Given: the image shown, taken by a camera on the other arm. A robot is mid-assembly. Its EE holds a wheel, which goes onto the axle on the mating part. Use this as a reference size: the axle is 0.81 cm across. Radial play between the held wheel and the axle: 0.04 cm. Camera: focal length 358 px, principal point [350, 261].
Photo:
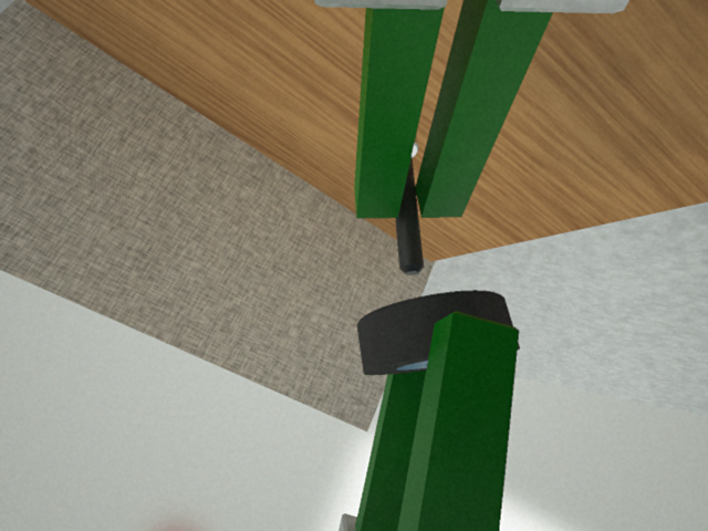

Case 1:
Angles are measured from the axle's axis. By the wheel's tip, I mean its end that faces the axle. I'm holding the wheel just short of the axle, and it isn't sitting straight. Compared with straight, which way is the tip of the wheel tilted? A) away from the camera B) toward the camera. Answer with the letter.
A
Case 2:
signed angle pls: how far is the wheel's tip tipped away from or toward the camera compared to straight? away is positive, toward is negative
+2.1°
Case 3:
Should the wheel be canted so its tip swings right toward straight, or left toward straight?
Right
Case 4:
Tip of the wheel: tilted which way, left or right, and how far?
6.2° to the left
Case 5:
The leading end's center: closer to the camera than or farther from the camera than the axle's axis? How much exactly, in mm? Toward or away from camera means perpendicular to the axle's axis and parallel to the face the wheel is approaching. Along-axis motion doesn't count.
farther, 0.9 mm
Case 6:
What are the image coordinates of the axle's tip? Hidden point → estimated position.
[412, 273]
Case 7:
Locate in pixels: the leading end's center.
[428, 313]
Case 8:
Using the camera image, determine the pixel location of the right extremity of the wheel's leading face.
[502, 299]
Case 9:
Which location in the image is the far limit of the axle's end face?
[412, 275]
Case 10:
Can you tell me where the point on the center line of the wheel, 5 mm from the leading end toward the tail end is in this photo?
[431, 328]
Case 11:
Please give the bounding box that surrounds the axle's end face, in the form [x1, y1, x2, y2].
[405, 271, 419, 275]
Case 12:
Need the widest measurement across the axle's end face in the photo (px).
14 px
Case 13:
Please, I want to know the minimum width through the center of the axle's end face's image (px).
4 px
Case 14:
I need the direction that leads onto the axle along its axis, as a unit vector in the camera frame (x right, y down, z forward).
[-0.04, -0.94, 0.33]
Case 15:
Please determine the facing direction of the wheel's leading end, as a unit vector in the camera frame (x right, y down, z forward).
[-0.13, -0.92, 0.38]
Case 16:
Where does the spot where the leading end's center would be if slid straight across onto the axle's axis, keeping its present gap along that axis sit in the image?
[416, 313]
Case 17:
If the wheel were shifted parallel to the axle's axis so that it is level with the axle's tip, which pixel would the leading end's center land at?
[423, 273]
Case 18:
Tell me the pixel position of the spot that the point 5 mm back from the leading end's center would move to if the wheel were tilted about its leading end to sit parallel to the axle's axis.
[429, 329]
